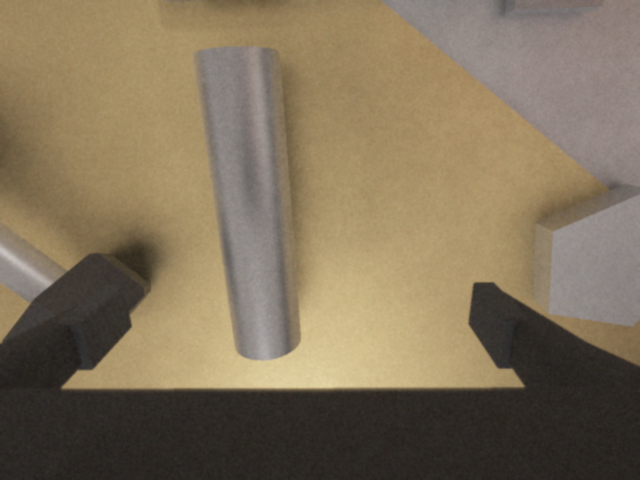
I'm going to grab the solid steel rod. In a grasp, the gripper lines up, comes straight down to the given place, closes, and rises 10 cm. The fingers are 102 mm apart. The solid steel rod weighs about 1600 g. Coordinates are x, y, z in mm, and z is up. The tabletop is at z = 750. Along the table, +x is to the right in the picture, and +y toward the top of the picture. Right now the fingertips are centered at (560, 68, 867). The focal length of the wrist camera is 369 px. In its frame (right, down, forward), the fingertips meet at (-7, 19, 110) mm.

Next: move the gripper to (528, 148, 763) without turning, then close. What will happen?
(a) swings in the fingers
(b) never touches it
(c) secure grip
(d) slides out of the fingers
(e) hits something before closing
a

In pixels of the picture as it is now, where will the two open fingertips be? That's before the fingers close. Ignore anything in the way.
(143, 60) and (347, 54)

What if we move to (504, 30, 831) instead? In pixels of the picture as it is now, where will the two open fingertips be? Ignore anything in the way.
(57, 340) and (292, 338)

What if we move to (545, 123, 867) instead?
(34, 114) and (438, 104)

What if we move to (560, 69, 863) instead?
(135, 294) and (464, 291)

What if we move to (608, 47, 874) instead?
(286, 380) and (632, 379)

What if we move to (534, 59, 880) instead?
(18, 355) and (383, 353)

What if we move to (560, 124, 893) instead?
(9, 110) and (562, 96)

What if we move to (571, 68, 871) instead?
(160, 313) and (513, 310)
